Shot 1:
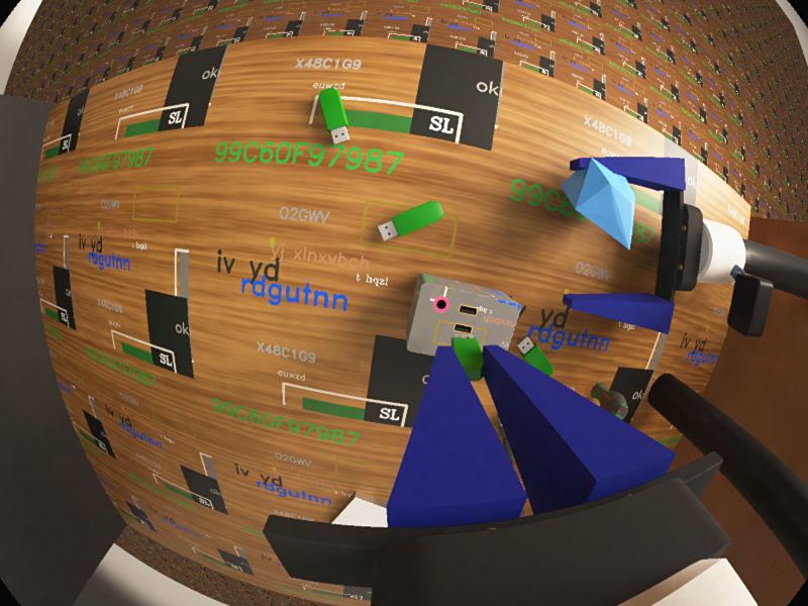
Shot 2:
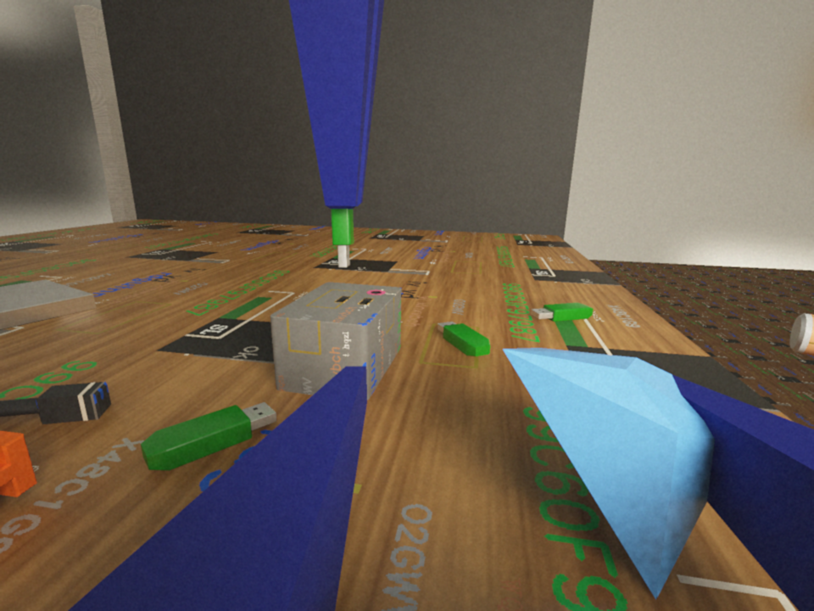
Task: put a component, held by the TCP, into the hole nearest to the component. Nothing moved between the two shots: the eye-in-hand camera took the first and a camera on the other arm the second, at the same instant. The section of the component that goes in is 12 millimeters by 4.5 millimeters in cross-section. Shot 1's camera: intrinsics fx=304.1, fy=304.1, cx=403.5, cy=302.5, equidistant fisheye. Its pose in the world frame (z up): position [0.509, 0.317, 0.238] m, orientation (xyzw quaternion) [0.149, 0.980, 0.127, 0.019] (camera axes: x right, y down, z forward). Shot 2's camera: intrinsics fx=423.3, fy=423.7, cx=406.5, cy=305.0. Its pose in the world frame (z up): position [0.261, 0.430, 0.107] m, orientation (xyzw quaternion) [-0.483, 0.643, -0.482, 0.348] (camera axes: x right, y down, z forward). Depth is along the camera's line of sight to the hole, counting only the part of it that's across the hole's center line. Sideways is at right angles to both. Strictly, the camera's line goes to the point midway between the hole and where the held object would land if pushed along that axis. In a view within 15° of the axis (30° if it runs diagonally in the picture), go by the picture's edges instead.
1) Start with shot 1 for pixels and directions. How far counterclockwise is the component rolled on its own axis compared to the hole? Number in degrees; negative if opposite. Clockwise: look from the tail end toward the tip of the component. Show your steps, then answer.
Across its tip, its midline runs from (453, 336) to (471, 337)
Matched to the hole, that would run from (453, 335) to (471, 339)
So it's rolled about 12° counterclockwise
Answer: 12

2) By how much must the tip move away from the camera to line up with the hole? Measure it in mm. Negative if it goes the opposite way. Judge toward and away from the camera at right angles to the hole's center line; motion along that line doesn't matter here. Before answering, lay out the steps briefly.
Shot 1: tip at (462, 337), hole at (463, 328)
Shot 2: tip at (344, 266), hole at (342, 299)
Let g be the gap along the axis, d the offset away from shot 1's camera, and s the offset to the right in shot 1
s ≈ -2.8 mm
In shot 1 it looks 4.7 mm out along the axis: 0.38 g + 0.92 d + 0.02 s = 4.7
In shot 2 it looks 18.4 mm out along the axis: 0.96 g - 0.1 d - 0.26 s = 18.4
Solving: g = 18.2 mm, d = -2.3 mm
Answer: 2.3

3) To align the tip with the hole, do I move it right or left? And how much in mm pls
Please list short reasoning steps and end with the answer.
Tip at (462, 337), hole at (463, 328)
Gap along the axis ≈ 18.2 mm
Pushed straight in, it lands at (458, 327)
Its miss has a component of 4.0 px left
Scale that way ≈ 1.43 px/mm
Offset = 4.0 / 1.43 = 2.8 mm
Answer: 2.8 mm right

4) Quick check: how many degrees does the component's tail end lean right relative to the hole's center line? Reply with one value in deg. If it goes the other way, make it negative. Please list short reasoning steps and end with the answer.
Tip at (462, 337)
30 mm back along its center line: (466, 358)
If it were straight, that would be at (472, 356)
The difference has a component of 5.8 px left
At about 1.81 px/mm, that's 5.8 / 1.81 = 3.2 mm
Its tail end leans asin(3.2 / 30) = 6° that way, so its tip points right
Answer: -6

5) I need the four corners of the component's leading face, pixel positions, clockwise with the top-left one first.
(453, 333), (472, 334), (471, 340), (453, 340)

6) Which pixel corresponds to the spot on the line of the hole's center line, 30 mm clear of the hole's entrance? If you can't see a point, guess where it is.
(472, 345)

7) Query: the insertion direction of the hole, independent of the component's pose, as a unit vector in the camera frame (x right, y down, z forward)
[0.00, -0.26, 0.97]

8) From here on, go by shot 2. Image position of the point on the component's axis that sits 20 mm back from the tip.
(343, 229)

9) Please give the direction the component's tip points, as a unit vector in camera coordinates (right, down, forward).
[0.01, 0.98, 0.19]

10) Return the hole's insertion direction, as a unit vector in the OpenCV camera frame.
[-0.02, 0.96, 0.29]

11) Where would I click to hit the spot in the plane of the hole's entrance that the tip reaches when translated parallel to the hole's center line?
(345, 297)
